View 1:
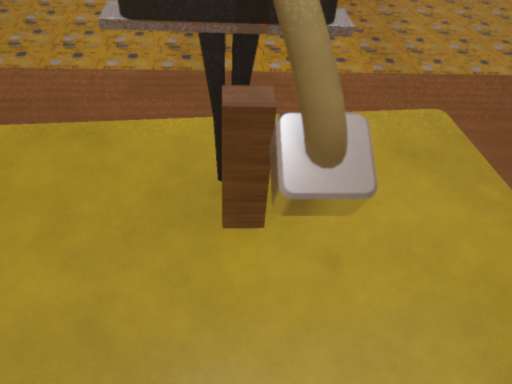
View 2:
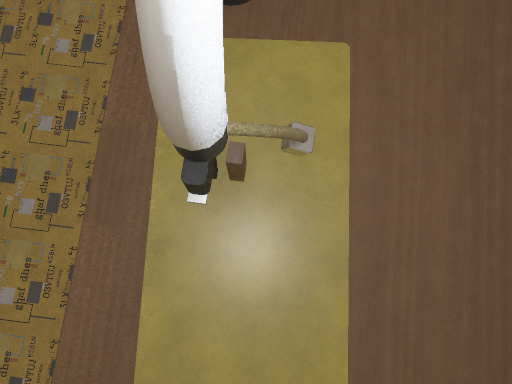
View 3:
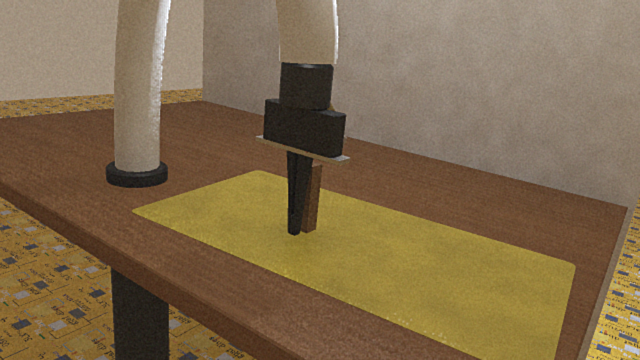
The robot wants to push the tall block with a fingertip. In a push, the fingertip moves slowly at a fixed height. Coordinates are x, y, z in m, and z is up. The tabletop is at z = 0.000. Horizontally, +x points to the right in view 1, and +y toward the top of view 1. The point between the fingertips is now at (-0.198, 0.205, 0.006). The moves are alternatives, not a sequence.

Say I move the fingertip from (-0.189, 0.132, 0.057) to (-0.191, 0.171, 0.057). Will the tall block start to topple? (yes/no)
yes

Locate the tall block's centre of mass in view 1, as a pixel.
(245, 164)

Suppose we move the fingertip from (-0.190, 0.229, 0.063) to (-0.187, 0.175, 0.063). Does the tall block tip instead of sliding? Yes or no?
Yes
